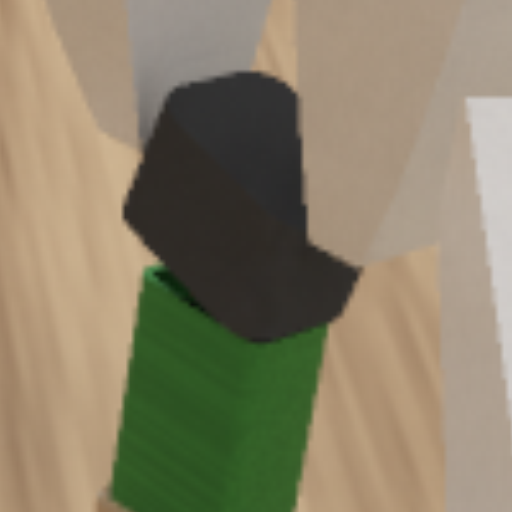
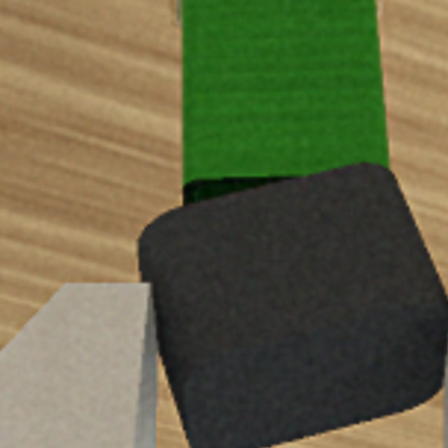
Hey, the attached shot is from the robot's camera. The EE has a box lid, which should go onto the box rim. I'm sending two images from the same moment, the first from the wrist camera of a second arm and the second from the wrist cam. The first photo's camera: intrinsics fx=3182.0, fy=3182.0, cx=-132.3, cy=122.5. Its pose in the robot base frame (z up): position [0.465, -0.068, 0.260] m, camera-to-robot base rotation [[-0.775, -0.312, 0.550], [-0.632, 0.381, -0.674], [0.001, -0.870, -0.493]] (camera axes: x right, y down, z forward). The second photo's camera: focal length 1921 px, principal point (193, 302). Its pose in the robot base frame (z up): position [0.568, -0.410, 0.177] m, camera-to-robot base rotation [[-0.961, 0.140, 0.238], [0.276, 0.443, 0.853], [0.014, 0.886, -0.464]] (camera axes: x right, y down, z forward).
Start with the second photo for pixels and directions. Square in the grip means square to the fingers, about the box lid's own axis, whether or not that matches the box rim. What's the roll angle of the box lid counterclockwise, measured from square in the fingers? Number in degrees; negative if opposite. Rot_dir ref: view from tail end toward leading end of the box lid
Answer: 0

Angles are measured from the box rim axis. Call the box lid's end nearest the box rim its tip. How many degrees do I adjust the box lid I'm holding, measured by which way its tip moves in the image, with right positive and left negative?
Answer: 15°

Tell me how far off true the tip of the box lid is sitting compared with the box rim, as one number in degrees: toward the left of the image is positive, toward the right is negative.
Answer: 15°

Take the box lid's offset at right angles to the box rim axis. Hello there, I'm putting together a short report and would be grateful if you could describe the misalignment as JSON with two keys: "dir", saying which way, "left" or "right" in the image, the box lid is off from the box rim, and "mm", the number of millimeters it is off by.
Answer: {"dir": "left", "mm": 1.7}

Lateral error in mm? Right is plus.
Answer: -1.7 mm
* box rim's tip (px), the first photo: (235, 295)
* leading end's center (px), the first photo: (231, 260)
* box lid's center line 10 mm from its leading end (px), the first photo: (266, 178)
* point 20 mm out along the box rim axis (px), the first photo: (267, 100)
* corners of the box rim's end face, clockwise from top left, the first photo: (135, 270), (216, 246), (337, 321), (255, 347)
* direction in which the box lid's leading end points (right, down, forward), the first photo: [-0.25, 0.77, 0.59]
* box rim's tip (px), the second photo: (287, 216)
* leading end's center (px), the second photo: (266, 241)
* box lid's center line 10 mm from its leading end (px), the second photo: (305, 343)
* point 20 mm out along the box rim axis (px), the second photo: (297, 435)
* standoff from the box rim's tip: 2.8 mm
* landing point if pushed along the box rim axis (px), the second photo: (265, 213)
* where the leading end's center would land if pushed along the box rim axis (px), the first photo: (227, 286)

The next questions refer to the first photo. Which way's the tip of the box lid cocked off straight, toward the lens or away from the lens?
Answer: Away

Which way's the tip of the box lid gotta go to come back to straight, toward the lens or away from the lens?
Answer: Toward

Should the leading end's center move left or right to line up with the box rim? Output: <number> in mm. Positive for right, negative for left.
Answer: 0.9

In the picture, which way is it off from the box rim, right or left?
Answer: left
